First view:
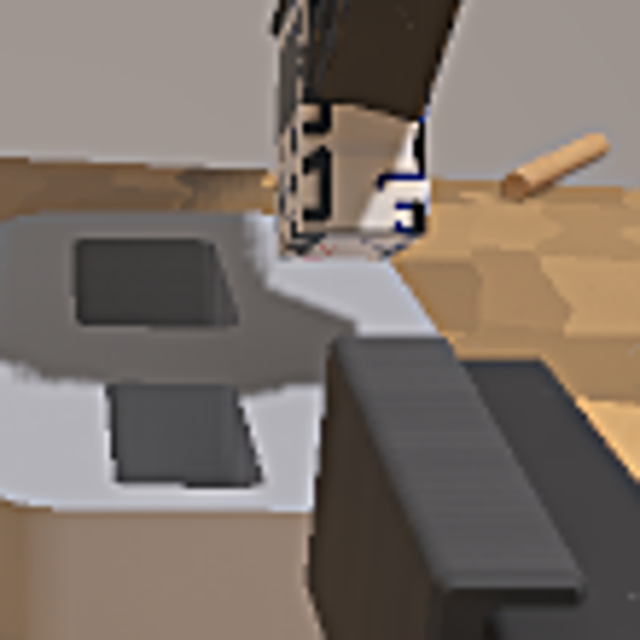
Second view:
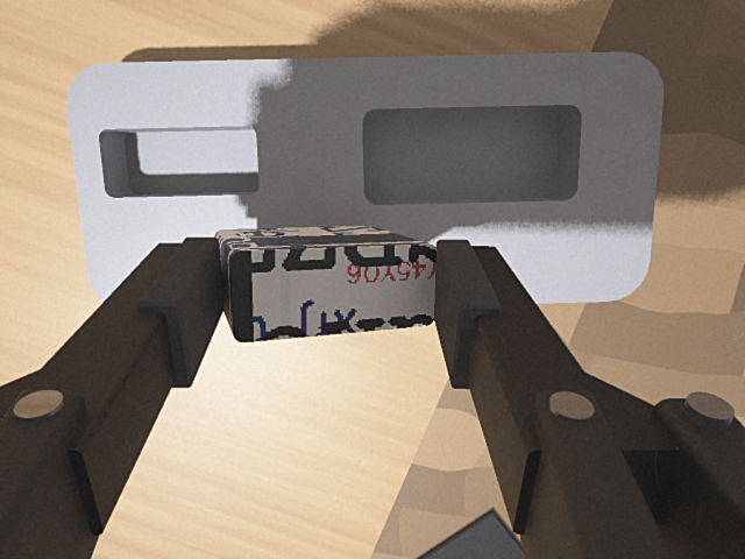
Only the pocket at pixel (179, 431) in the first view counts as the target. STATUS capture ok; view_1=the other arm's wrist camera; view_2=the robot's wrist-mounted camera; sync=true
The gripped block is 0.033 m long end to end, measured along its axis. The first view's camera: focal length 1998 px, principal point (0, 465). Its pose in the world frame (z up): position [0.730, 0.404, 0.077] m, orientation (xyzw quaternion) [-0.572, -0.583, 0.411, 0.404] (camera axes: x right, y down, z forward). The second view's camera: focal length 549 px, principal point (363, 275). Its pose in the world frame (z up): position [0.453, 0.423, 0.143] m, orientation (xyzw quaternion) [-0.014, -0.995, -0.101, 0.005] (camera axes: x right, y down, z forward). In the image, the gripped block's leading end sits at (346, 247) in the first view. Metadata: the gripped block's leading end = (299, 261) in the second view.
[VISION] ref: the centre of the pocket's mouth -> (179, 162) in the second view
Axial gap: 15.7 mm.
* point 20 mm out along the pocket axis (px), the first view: (184, 271)
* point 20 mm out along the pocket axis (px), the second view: (151, 162)
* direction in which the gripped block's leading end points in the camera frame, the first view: [-0.01, 1.00, 0.01]
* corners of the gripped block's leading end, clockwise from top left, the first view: (299, 231), (431, 232), (388, 260), (274, 259)
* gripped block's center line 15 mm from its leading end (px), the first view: (348, 134)
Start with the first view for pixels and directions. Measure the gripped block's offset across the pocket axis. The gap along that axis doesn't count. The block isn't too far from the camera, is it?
Yes, it is.
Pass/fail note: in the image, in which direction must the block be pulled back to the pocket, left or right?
Left
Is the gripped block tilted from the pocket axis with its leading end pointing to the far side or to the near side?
near side
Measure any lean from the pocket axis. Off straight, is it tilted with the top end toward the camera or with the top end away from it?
Top away
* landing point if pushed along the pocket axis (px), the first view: (340, 359)
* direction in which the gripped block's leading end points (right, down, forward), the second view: [-0.33, -0.19, 0.92]
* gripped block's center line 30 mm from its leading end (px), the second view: (336, 288)
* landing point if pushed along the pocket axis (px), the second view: (305, 251)
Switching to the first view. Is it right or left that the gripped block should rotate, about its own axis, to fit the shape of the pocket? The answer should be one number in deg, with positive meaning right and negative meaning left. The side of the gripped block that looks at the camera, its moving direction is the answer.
+2.1
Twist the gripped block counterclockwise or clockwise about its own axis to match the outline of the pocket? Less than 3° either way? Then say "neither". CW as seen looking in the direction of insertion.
neither
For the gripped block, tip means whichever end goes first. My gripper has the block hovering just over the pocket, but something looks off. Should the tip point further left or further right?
Further left.
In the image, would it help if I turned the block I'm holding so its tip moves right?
No
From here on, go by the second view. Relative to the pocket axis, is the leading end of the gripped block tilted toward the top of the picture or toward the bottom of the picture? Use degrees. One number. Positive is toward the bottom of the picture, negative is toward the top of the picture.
+0.1
